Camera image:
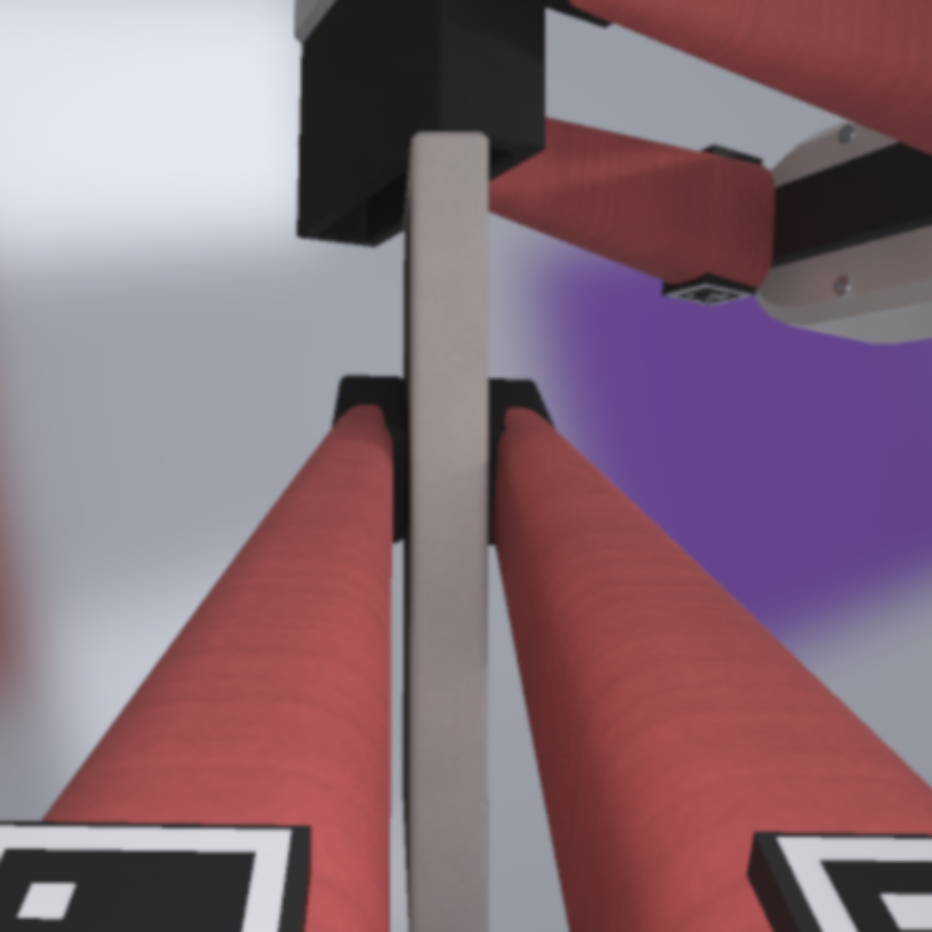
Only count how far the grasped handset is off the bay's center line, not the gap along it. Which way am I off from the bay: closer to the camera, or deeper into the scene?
Closer to the camera.
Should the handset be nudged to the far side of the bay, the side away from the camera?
Yes
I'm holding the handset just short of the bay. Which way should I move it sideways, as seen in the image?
Left.
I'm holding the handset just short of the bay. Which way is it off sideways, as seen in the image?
Right.
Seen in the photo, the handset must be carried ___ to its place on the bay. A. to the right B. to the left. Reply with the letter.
B
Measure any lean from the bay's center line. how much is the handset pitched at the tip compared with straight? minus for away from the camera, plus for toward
+4°
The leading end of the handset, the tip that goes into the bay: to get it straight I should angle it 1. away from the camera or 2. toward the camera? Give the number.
1
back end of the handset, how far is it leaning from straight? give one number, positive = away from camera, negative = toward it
+4°
